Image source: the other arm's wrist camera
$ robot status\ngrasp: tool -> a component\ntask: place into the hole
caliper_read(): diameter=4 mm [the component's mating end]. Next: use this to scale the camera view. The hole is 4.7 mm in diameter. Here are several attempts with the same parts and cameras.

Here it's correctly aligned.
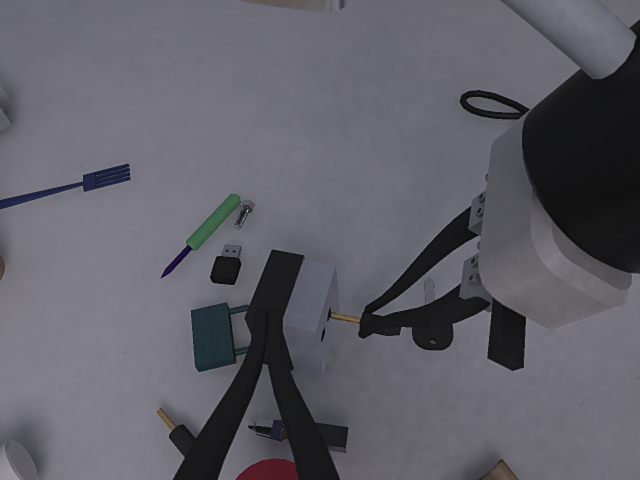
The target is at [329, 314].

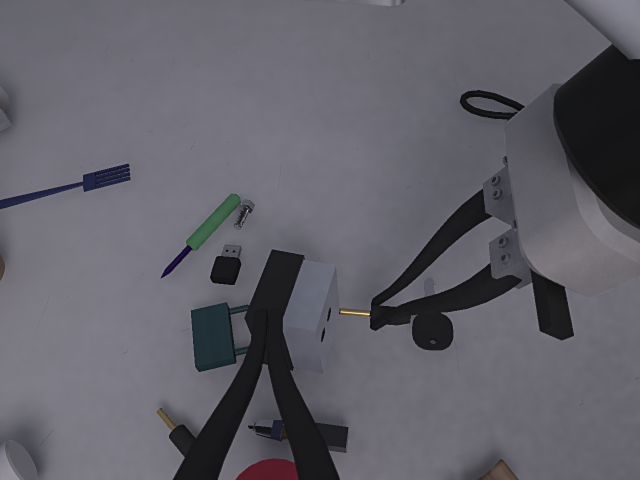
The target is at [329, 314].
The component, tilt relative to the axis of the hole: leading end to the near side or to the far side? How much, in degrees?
Near side, 7 degrees
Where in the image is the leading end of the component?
[339, 311]
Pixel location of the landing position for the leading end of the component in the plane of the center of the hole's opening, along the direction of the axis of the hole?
[330, 309]

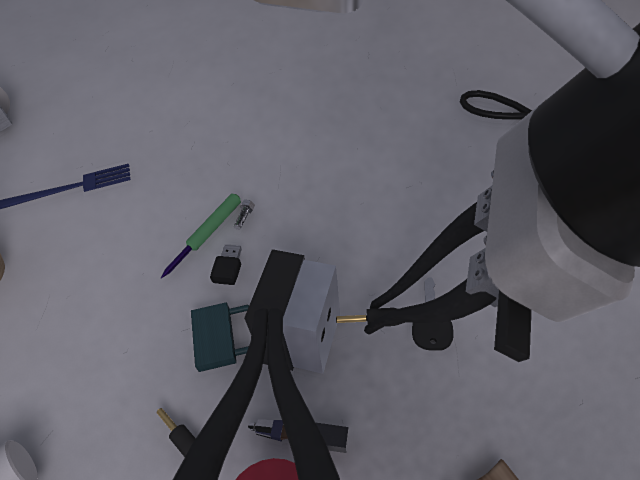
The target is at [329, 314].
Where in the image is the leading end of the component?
[335, 319]
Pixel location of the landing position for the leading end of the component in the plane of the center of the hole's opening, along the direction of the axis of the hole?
[329, 318]

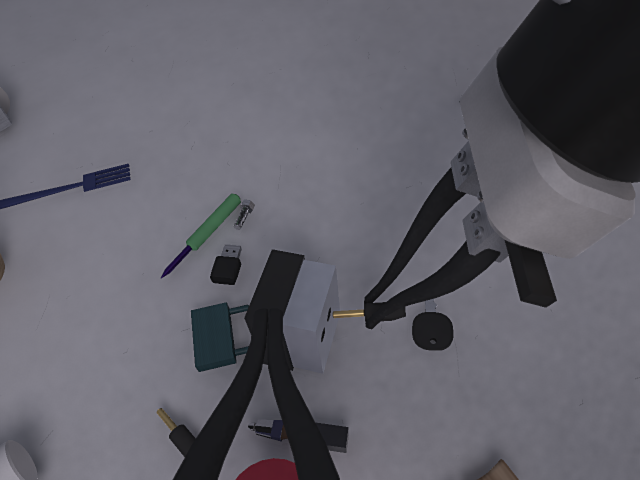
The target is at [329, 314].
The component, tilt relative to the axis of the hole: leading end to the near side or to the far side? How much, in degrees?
Near side, 4 degrees
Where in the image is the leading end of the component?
[332, 314]
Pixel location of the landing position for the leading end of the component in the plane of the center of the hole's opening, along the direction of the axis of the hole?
[327, 313]

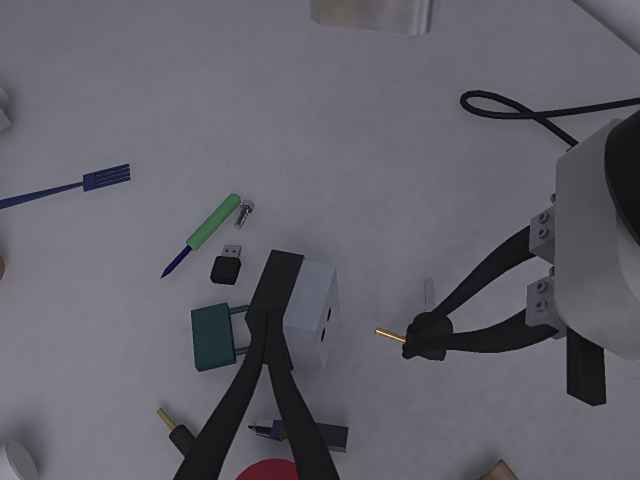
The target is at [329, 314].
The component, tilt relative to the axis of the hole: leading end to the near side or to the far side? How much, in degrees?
Near side, 14 degrees
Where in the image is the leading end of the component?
[374, 329]
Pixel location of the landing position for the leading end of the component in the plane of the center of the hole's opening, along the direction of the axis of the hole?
[325, 319]

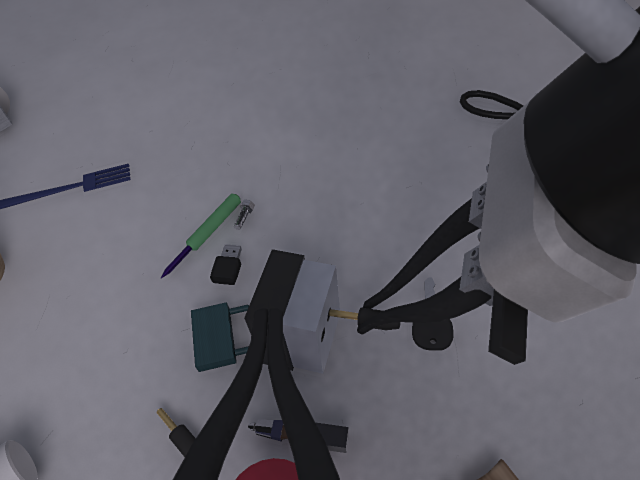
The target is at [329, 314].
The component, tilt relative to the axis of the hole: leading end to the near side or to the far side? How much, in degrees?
Far side, 7 degrees
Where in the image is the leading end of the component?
[329, 312]
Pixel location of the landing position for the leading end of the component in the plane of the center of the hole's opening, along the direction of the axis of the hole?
[328, 312]

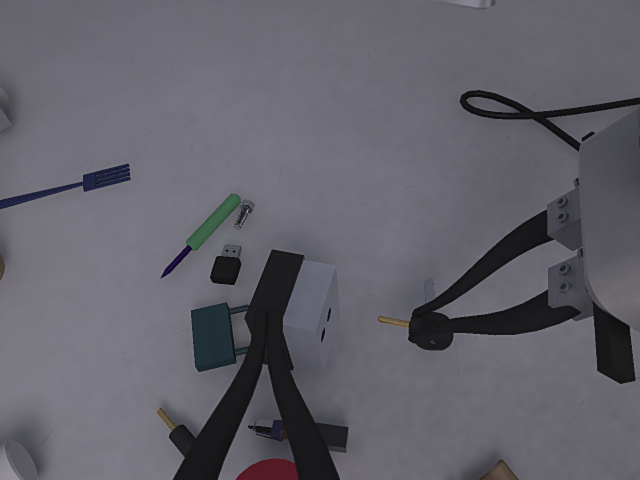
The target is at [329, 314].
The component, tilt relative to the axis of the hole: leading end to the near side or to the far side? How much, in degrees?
Far side, 4 degrees
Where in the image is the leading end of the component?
[378, 318]
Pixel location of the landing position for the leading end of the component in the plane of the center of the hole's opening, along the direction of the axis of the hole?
[330, 308]

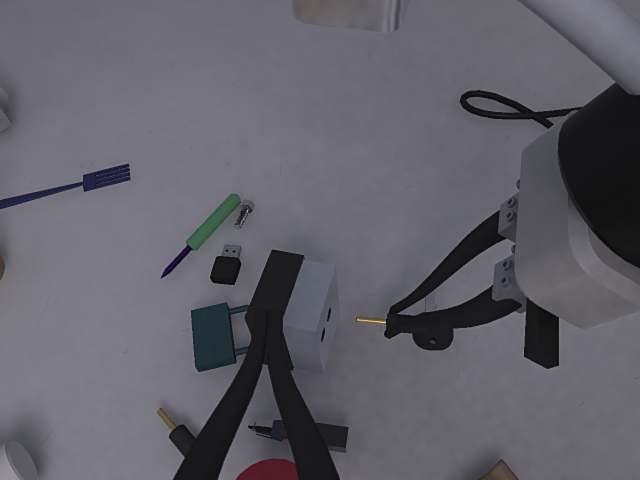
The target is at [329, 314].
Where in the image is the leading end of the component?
[356, 319]
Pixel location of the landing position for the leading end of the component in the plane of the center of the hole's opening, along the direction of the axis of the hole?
[332, 314]
